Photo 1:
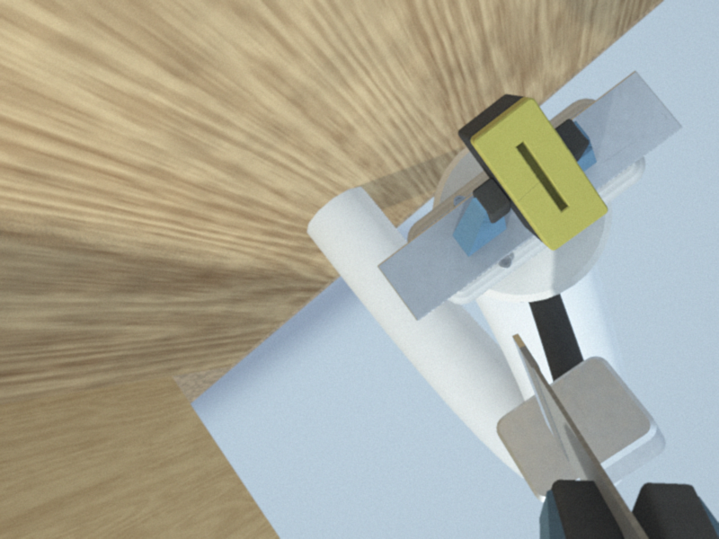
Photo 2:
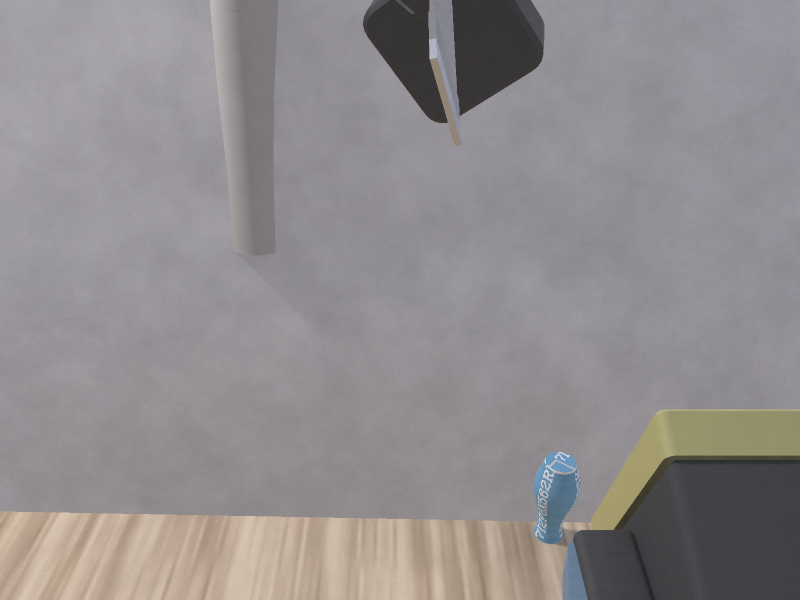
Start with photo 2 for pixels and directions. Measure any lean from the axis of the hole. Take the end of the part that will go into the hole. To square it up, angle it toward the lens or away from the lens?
Toward the lens
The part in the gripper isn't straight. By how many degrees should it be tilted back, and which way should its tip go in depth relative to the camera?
5°, tip toward the camera
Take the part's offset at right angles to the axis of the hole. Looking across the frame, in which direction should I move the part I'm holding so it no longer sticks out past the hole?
To the right.
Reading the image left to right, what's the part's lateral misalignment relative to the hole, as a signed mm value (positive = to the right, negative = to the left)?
-23.9 mm
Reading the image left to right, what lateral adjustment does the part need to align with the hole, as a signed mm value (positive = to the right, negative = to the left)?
+23.9 mm
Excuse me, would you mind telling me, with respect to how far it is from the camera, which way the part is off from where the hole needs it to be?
Too near the camera
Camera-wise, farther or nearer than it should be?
Nearer
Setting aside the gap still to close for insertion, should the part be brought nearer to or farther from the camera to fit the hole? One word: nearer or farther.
farther
